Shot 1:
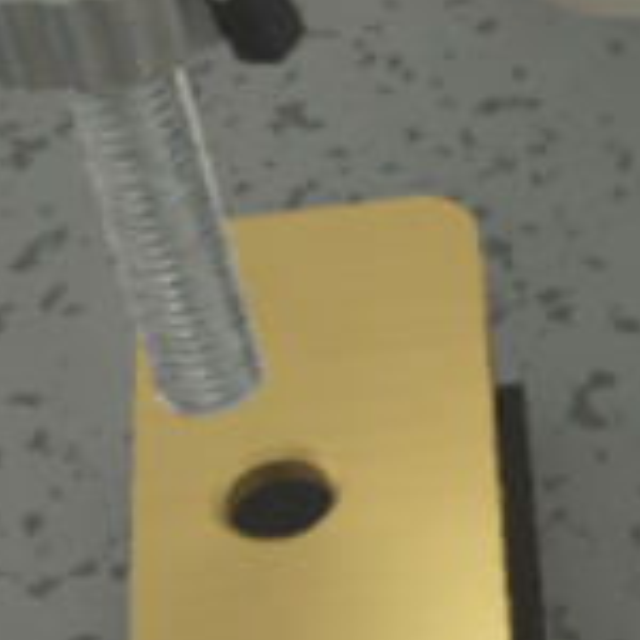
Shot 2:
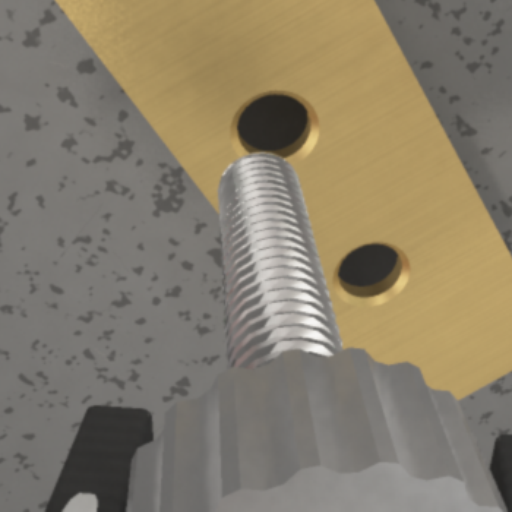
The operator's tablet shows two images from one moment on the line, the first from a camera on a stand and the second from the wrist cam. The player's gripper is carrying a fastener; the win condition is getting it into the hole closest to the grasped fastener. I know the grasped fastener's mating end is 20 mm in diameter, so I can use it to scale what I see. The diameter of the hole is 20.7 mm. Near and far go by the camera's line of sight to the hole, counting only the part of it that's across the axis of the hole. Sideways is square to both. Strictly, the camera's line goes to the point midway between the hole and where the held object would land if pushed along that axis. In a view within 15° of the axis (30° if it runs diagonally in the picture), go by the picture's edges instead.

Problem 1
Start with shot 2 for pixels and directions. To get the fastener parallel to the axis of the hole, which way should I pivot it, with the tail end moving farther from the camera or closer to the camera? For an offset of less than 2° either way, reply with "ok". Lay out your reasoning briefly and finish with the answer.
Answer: If it were straight, the fastener would be seen about 32° from end-on
It's seen about 29° from end-on
Its tail end leans 32 - 29 = 3° closer to the camera, so its leading end points farther from the camera
Answer: farther
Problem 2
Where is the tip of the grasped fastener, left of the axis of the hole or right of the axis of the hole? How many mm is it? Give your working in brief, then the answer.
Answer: Leading end at (258, 187), hole at (275, 131)
Gap along the axis ≈ 27.5 mm
Pushed straight in, it lands at (248, 133)
Its miss has a component of 26.4 px left
Scale that way ≈ 3.67 px/mm
Offset = 26.4 / 3.67 = 7.2 mm
Answer: 7.2 mm left
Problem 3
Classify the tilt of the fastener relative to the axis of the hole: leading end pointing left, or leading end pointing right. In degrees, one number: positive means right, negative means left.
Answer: 1
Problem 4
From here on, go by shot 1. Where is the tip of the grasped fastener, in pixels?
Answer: (210, 384)
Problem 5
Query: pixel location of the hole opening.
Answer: (276, 492)
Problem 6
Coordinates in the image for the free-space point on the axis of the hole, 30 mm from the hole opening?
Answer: (243, 383)
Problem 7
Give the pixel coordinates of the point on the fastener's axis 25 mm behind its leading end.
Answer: (181, 280)
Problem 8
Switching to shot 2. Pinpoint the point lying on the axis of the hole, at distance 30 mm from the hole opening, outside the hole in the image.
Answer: (290, 189)
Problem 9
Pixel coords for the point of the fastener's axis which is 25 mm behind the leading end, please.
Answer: (267, 245)
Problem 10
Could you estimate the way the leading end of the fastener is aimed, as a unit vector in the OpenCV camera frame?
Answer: [-0.17, -0.34, 0.92]
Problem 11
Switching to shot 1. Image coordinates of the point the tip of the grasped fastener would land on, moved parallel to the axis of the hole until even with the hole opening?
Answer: (242, 484)
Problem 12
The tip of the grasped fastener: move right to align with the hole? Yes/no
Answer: yes
